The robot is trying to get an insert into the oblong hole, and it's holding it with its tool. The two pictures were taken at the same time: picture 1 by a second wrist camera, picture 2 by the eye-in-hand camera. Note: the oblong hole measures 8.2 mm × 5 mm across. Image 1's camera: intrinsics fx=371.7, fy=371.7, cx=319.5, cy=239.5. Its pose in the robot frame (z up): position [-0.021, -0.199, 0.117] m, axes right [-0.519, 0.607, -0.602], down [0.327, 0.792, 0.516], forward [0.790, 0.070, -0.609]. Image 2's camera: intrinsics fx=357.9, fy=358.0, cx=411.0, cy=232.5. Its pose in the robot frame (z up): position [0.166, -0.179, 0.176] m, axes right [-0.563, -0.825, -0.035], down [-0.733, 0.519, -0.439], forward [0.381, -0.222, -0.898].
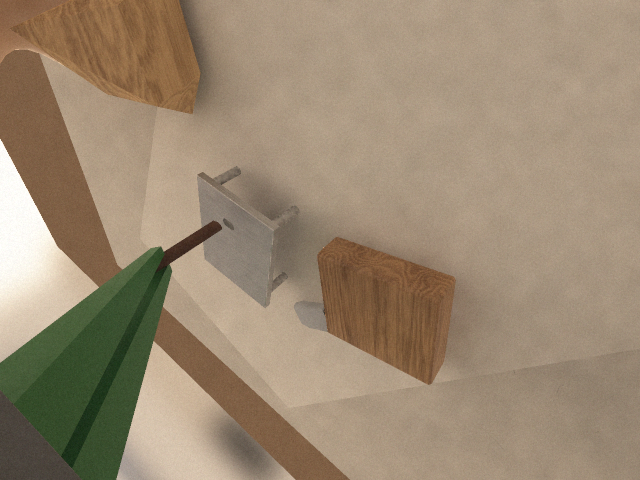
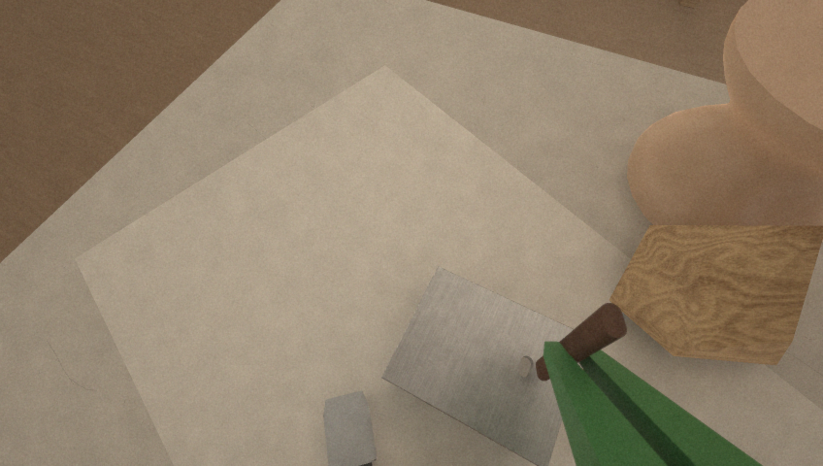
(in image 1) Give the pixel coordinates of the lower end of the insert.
(217, 225)
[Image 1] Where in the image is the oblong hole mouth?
(228, 224)
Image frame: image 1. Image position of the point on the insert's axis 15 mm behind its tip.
(192, 241)
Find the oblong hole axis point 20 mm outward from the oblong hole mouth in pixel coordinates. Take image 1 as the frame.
(197, 244)
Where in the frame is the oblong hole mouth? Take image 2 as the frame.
(525, 366)
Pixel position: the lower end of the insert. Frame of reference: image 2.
(542, 370)
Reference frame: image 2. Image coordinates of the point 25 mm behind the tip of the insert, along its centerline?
(561, 356)
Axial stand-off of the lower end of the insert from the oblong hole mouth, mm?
7 mm
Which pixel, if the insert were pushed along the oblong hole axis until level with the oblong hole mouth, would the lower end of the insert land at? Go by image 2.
(537, 371)
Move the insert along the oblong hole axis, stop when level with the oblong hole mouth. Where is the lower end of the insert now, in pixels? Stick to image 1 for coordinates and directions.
(228, 218)
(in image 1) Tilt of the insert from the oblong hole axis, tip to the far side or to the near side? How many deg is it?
4.7° to the near side
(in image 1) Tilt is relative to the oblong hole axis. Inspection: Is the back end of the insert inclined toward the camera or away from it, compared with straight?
The back end is inclined 4.7° away from the camera.
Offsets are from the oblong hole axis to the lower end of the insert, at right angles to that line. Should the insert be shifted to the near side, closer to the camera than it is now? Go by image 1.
No
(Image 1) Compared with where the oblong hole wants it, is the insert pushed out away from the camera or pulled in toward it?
Pulled in
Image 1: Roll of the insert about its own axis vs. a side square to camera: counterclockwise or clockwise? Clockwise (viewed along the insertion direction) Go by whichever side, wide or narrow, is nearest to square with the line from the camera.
clockwise
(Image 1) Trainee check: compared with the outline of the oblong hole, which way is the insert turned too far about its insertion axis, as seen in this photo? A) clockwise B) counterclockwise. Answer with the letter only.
B
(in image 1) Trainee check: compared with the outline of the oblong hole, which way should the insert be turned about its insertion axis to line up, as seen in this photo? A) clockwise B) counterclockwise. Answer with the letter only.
A
